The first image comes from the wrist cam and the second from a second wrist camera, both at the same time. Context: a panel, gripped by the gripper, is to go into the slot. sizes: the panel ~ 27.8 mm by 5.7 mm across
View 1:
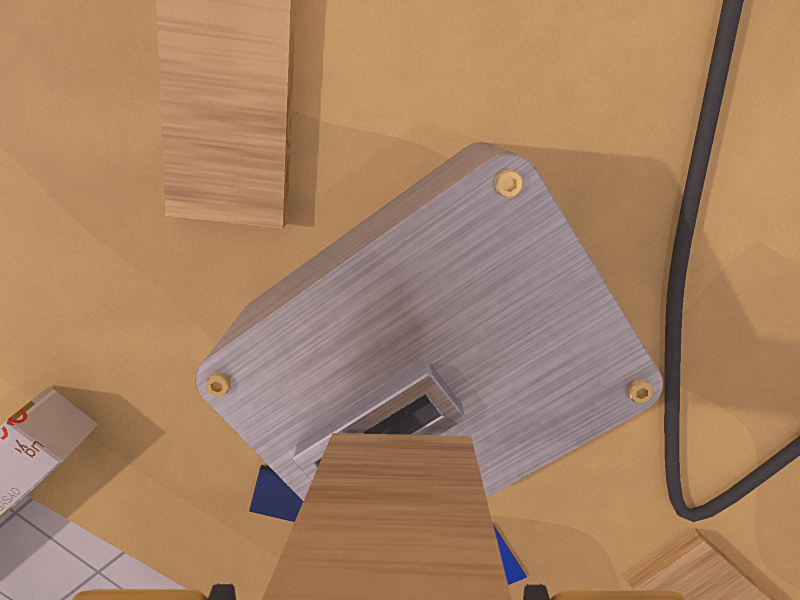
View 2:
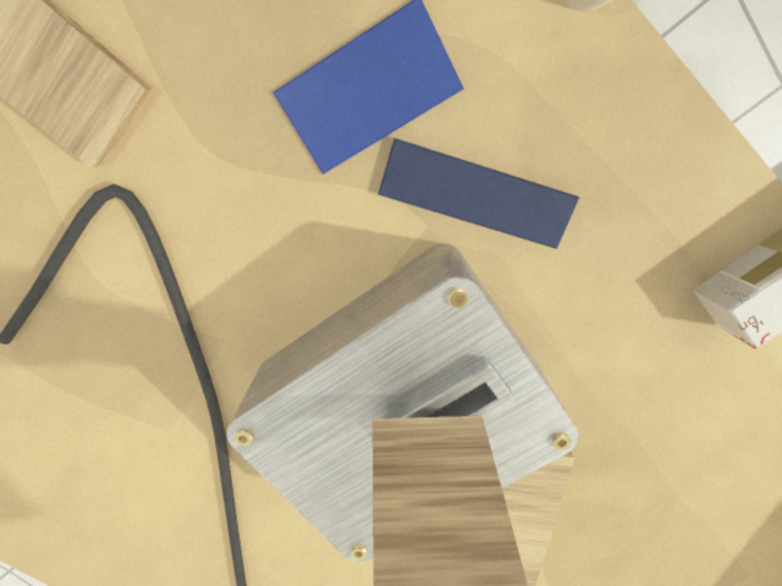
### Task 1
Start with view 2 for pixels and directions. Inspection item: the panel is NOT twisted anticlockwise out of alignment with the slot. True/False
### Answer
True
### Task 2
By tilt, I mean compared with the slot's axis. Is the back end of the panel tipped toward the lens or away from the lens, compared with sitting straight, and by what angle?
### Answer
Away from the lens, 12.6°
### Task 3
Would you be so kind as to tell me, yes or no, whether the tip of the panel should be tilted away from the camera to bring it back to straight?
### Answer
Yes
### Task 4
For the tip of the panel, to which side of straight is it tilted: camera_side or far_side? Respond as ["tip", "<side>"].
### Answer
["tip", "camera_side"]
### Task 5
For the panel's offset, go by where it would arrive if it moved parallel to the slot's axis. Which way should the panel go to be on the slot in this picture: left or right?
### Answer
right
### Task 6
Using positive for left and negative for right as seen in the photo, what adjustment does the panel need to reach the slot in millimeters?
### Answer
-4.9 mm
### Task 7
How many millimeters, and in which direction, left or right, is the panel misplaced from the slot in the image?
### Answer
4.9 mm, left
